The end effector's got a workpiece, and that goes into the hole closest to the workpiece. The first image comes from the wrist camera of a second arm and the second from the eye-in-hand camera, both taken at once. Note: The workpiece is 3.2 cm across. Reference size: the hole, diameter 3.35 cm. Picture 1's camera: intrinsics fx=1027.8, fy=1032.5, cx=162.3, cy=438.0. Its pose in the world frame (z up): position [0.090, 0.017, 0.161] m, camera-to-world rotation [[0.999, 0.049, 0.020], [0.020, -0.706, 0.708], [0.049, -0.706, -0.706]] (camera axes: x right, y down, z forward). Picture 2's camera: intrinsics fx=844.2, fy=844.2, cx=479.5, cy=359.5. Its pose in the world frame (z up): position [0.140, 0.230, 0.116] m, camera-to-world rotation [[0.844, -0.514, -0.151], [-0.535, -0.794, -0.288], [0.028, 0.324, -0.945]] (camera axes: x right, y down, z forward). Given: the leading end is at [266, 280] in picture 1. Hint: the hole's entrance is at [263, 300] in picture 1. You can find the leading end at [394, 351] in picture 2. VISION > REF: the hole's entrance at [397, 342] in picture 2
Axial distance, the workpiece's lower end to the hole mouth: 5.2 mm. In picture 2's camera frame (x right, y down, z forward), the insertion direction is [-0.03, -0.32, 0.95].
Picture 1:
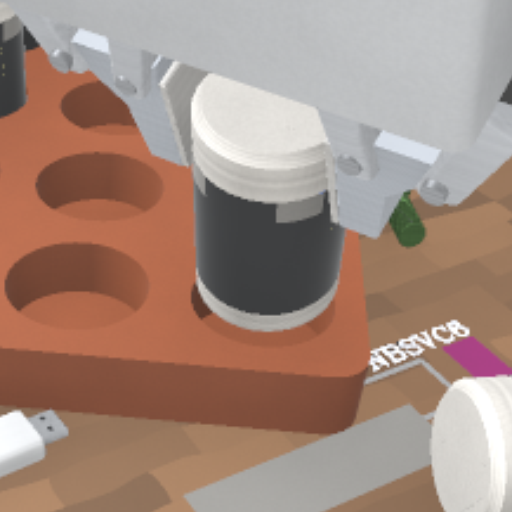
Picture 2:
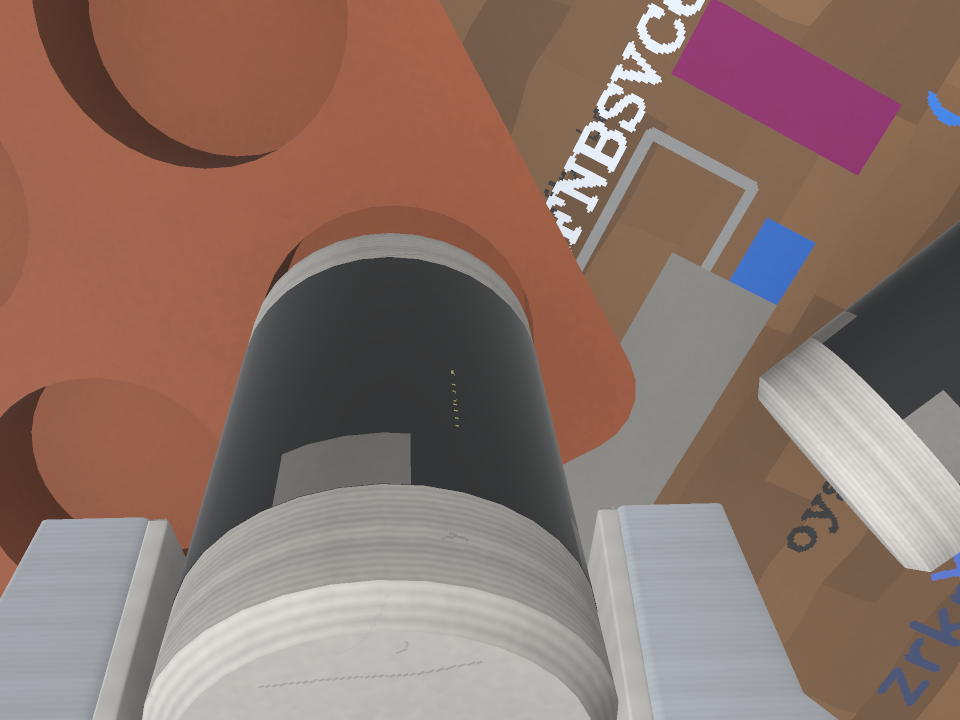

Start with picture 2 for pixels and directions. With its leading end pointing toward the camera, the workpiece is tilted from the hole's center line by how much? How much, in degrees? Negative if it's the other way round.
13

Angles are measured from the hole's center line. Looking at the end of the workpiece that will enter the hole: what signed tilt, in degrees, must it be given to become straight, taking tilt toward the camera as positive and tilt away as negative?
-13°

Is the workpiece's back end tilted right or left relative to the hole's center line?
Right

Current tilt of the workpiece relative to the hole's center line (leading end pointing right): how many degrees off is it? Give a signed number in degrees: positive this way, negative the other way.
-6

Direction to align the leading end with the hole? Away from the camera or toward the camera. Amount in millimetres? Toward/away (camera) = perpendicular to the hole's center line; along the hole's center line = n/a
Away, 0.5 mm

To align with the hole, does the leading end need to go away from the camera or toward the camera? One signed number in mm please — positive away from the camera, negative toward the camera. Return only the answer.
0.5
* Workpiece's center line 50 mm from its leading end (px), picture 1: [276, 104]
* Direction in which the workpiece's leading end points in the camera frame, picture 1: [0.05, 0.52, 0.85]
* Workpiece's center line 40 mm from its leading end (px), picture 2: [388, 632]
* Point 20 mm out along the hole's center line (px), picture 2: [385, 403]
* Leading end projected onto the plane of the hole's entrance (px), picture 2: [397, 338]
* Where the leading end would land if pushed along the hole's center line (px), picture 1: [264, 298]
